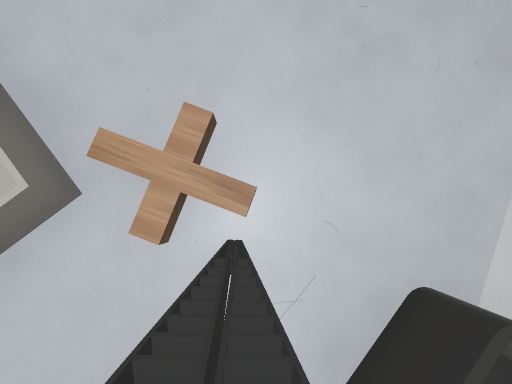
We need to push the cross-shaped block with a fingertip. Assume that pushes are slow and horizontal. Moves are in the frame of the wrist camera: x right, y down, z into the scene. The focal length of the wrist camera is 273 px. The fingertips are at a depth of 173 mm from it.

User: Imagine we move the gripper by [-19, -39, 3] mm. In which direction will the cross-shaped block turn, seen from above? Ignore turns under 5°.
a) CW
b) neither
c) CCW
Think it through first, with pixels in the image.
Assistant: The push goes from [234, 248] to [206, 186].
In the image, it goes mostly up.
The center of mass is at [175, 174].
The push's line passes right of the center of mass.
Pushing up, right of the center of mass, turns it counterclockwise.
Answer: c
